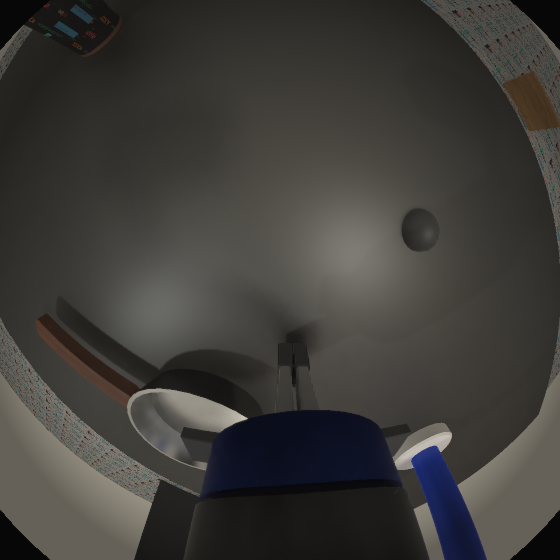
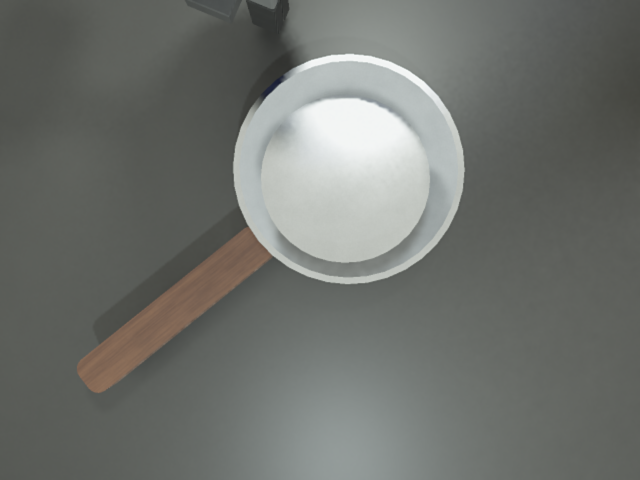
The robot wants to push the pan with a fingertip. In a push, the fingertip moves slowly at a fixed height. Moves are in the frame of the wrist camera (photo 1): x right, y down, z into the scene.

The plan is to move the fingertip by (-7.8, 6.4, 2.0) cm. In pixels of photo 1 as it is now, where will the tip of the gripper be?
(200, 409)

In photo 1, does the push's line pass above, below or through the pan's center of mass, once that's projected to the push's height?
Through it

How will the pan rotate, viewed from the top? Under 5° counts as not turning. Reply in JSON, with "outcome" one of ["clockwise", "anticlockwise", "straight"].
{"outcome": "straight"}

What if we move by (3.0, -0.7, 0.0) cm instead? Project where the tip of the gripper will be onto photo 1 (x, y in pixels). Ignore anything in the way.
(335, 342)

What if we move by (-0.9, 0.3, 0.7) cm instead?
(278, 354)
